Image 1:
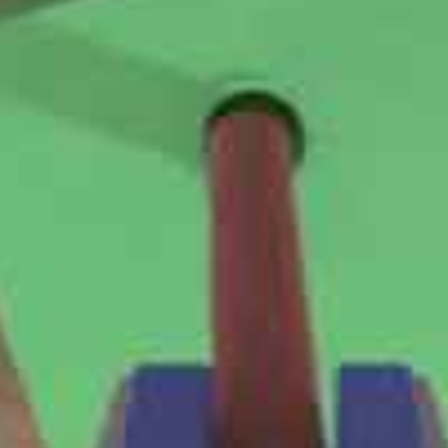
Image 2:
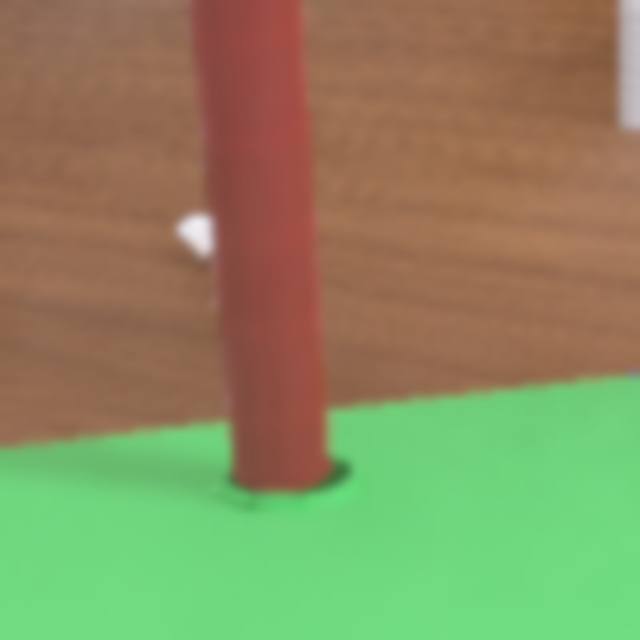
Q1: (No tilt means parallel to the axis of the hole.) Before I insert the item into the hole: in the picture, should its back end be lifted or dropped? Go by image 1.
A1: Lifted
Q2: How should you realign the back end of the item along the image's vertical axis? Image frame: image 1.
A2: Tilt it up
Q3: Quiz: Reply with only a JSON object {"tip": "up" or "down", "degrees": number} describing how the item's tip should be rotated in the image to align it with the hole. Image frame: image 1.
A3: {"tip": "down", "degrees": 10}
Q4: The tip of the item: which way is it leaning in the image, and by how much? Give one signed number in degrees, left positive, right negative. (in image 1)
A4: 2°
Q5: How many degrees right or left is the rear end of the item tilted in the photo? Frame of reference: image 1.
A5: 2° right.
